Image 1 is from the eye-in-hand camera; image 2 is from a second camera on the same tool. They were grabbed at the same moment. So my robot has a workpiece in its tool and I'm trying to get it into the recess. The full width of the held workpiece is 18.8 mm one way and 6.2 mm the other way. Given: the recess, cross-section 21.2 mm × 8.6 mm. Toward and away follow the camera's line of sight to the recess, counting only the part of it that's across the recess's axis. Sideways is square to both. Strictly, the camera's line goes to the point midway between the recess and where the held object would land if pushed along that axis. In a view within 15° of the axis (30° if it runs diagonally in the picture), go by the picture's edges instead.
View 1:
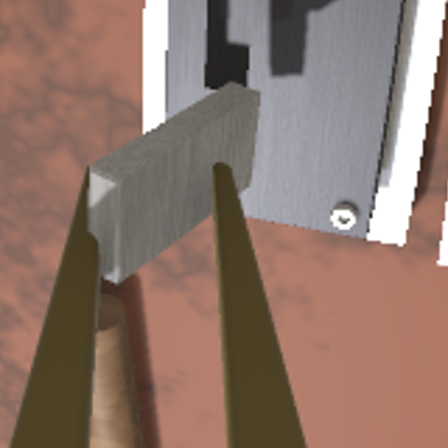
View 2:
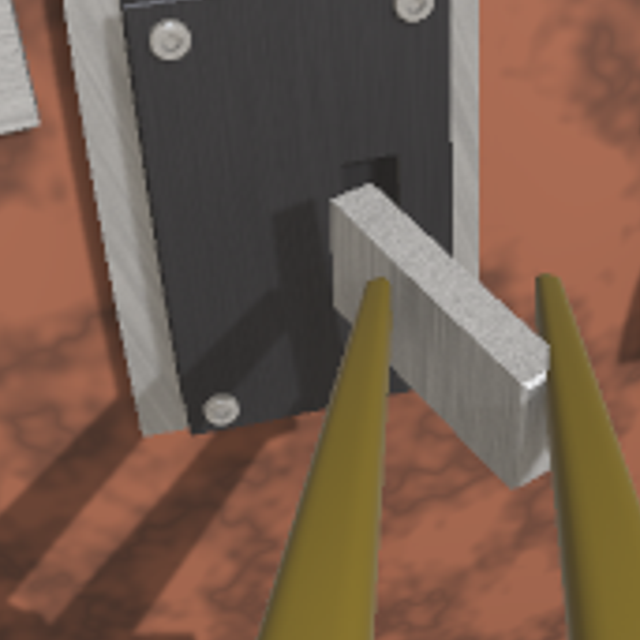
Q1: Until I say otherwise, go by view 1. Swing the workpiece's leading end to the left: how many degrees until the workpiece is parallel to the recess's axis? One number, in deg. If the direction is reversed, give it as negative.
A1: +19

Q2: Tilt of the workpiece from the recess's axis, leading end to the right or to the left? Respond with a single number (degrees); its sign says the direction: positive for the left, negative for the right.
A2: -19

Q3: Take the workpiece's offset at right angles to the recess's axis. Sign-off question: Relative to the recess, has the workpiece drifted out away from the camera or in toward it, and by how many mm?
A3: Out away from the camera, 6 mm
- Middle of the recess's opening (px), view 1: (227, 43)
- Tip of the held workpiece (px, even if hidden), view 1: (243, 133)
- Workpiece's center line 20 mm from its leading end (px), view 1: (178, 176)
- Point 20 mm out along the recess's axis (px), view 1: (199, 95)
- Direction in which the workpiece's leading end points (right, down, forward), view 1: [0.59, -0.26, 0.76]
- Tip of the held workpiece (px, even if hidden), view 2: (349, 243)
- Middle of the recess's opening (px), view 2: (373, 219)
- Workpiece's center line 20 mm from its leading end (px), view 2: (438, 332)
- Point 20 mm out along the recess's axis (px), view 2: (412, 301)
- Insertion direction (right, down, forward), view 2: [-0.30, -0.44, 0.85]
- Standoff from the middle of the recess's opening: 1.6 cm
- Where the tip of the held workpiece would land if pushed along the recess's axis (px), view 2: (321, 178)
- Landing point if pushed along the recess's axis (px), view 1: (262, 89)

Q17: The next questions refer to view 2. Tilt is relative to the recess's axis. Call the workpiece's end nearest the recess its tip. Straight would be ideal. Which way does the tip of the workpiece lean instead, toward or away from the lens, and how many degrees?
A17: Toward the lens, 11°

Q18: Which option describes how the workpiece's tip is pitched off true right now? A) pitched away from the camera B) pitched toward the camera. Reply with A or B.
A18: B
